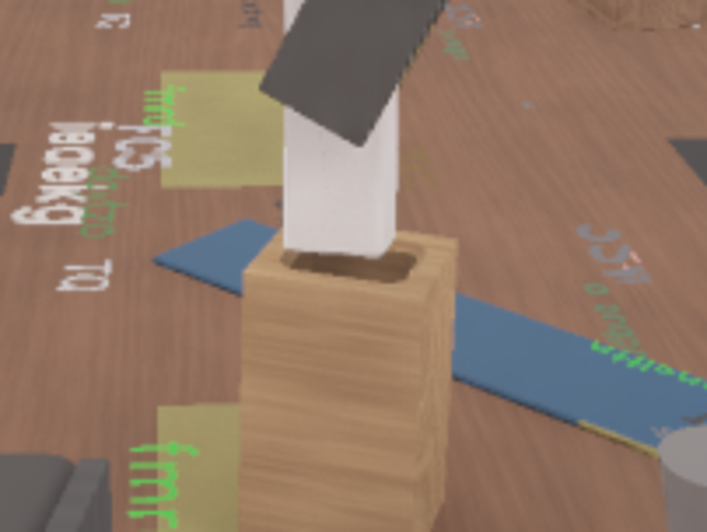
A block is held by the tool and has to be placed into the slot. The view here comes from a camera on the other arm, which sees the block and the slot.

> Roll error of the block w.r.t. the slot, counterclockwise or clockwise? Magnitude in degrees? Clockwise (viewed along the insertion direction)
counterclockwise, 4 degrees
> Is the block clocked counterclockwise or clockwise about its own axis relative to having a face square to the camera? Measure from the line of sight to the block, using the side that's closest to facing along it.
clockwise
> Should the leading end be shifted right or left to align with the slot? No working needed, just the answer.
right
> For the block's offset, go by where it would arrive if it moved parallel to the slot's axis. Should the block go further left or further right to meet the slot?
right
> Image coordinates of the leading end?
x=340, y=244
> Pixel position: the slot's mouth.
x=354, y=255
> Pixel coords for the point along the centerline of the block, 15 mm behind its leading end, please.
x=341, y=154
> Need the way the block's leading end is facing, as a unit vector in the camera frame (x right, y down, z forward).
[-0.02, 0.99, 0.13]
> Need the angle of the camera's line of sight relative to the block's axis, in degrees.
73 degrees
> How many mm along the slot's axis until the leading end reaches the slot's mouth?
1.7 mm
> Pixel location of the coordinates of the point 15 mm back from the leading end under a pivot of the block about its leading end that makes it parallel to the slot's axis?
x=343, y=157
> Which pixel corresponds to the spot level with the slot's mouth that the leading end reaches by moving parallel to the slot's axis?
x=339, y=254
